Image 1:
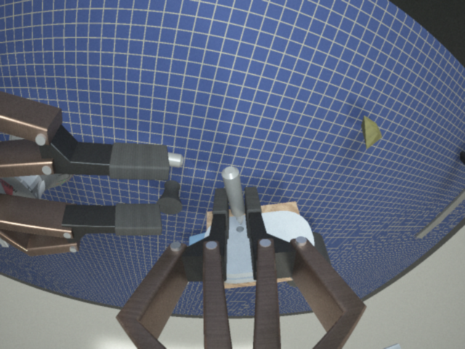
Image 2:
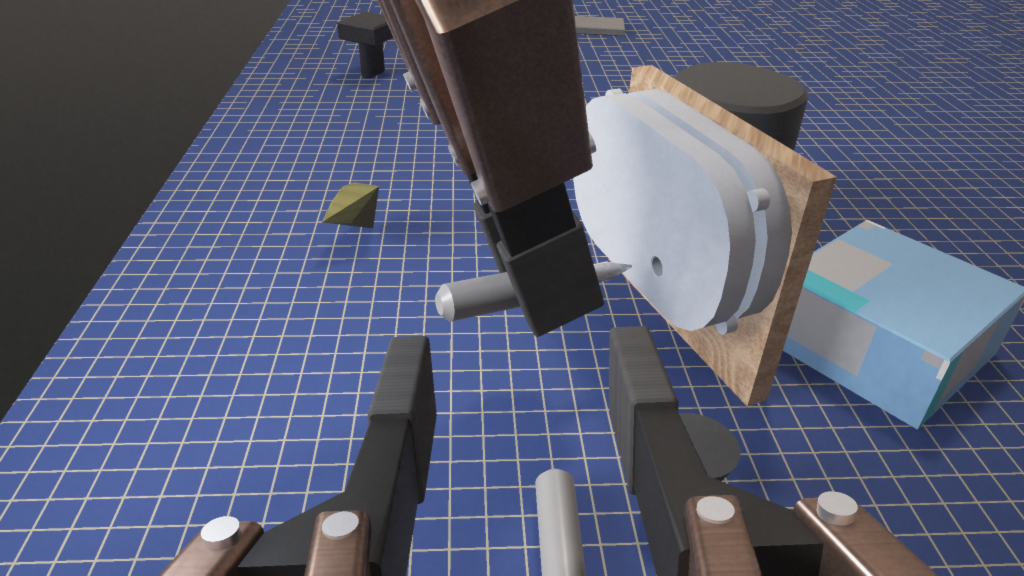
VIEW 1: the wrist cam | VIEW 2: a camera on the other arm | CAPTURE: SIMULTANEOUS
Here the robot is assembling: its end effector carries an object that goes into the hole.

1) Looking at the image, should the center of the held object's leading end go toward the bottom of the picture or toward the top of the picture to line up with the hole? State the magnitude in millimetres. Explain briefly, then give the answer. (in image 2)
Leading end at [631, 266], hole at [656, 266]
Gap along the axis ≈ 7.3 mm
Pushed straight in, it lands at [654, 260]
Its miss has a component of 6.2 px toward the top of the picture
Scale that way ≈ 3.69 px/mm
Offset = 6.2 / 3.69 = 1.7 mm
Answer: Down, 1.7 mm
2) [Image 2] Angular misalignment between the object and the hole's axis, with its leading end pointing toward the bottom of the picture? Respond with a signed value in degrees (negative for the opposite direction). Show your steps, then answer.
Leading end at [631, 266]
50 mm back along its center line: [458, 300]
If it were straight, that would be at [454, 305]
The difference has a component of 3.8 px toward the top of the picture
At about 4.1 px/mm, that's 3.8 / 4.1 = 0.9 mm
Its rear end leans asin(0.9 / 50) = 1° that way, so its leading end points toward the bottom of the picture
Answer: 1
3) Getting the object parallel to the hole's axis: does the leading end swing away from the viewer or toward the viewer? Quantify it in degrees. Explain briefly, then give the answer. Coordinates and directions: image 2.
If it were straight, the object would be seen about 61° from end-on
It's seen about 57° from end-on
Its rear end leans 61 - 57 = 4° toward the viewer, so its leading end points away from the viewer
Answer: Toward, 4°
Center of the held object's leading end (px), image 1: [241, 224]
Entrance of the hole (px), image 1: [239, 228]
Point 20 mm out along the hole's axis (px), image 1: [238, 212]
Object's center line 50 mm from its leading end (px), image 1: [231, 176]
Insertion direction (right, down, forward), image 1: [0.09, 0.73, 0.68]
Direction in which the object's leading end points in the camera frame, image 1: [0.14, 0.67, 0.73]
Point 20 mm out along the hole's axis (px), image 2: [591, 281]
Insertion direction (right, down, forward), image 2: [0.92, -0.20, 0.33]
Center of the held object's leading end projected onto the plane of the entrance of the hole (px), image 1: [241, 230]
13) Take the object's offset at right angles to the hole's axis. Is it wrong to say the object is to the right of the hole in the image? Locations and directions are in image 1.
No
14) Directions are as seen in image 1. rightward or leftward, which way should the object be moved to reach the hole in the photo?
leftward
